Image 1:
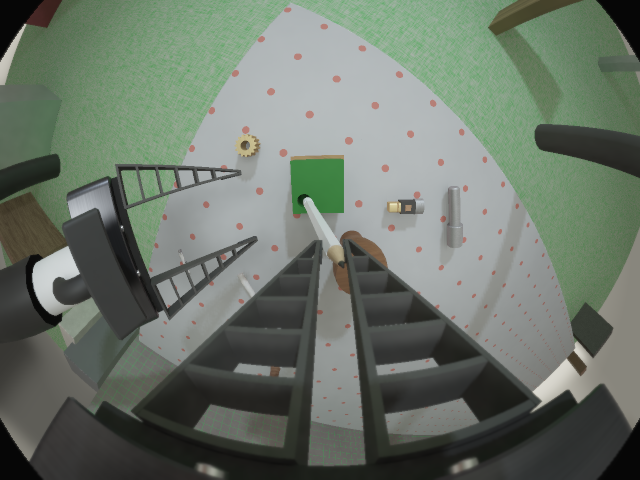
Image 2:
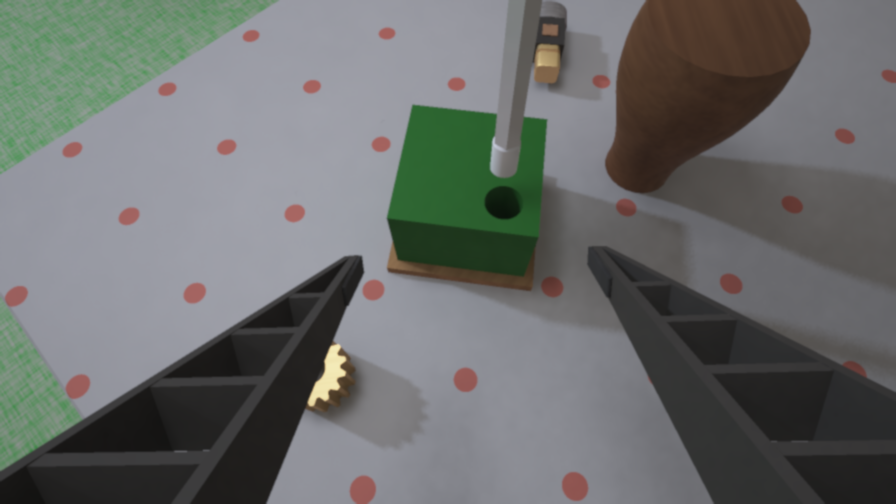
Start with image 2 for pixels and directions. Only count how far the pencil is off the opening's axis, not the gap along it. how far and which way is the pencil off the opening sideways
2.3 mm left
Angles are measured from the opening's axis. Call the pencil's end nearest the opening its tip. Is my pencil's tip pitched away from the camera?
No.
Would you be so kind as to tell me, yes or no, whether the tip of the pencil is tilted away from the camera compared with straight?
No
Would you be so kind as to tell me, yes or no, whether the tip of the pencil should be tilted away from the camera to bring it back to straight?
Yes
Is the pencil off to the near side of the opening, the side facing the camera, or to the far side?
far
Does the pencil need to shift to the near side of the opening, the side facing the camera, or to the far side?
near
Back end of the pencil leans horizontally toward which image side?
Left
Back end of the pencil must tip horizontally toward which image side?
Right
